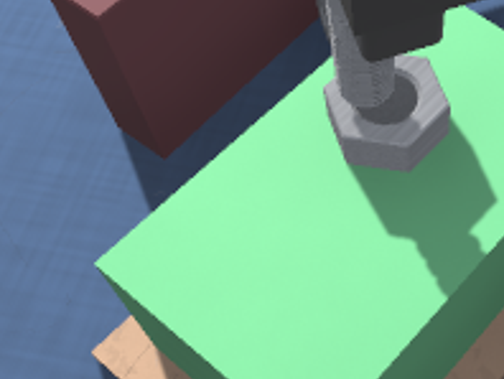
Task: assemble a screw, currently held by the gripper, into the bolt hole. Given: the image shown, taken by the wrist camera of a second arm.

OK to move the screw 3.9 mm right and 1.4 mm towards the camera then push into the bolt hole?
No. Swing the screw's back end 11° away from the camera, pivoting on its tip. Then make that move, and push it straight in.
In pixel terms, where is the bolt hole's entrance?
(386, 95)
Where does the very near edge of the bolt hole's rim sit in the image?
(388, 121)
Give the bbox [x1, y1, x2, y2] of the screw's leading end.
[337, 58, 393, 108]
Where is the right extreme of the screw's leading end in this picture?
(393, 81)
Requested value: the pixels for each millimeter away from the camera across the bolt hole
3.9
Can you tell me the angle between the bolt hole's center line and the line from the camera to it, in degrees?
37
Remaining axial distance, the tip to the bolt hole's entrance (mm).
2.9 mm
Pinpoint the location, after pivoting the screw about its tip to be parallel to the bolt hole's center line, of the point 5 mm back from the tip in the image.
(363, 68)
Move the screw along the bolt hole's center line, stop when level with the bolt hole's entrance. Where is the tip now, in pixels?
(366, 91)
